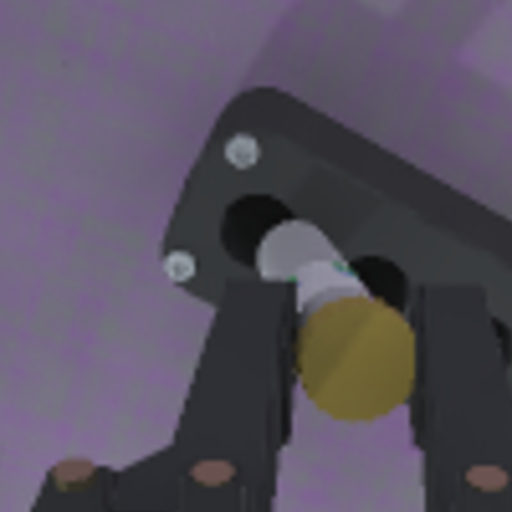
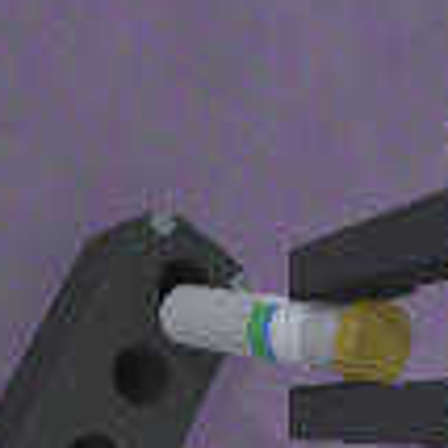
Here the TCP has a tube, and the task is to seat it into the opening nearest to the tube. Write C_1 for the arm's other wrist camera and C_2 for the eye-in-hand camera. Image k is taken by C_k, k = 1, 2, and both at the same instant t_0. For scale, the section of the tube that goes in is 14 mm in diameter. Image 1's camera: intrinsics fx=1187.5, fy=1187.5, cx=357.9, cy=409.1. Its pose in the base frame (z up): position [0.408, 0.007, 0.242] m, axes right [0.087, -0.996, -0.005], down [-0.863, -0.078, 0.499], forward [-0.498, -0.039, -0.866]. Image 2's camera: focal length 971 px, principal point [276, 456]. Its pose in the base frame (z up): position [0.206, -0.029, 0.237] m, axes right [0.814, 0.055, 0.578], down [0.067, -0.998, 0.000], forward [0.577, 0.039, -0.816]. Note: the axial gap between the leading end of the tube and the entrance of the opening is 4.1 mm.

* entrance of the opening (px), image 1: [259, 232]
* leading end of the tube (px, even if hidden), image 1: [294, 256]
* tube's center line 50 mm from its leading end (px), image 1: [342, 336]
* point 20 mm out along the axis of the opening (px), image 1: [250, 274]
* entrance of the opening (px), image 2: [185, 289]
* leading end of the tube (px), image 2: [182, 314]
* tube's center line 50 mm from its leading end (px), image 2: [333, 337]
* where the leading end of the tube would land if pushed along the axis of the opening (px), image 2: [173, 316]
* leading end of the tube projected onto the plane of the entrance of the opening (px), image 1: [295, 248]
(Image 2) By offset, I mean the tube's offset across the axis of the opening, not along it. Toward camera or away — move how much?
5.1 mm away from the camera.
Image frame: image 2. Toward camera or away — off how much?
5.1 mm toward the camera.
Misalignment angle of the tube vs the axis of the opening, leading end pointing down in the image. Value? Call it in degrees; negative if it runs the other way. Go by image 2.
-14
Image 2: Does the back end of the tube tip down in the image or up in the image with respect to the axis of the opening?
down
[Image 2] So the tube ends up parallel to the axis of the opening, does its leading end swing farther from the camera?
yes
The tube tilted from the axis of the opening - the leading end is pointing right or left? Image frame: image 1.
left
